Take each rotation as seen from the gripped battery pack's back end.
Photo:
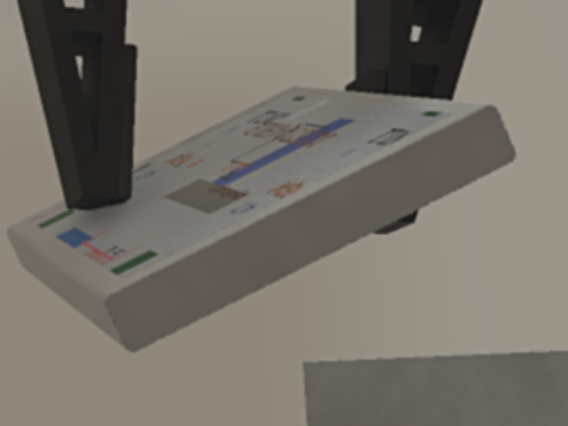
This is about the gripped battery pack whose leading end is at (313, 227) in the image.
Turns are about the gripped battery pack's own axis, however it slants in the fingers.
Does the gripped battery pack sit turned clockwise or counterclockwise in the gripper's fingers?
Clockwise
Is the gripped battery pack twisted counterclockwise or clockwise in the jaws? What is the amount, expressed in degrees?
31° clockwise
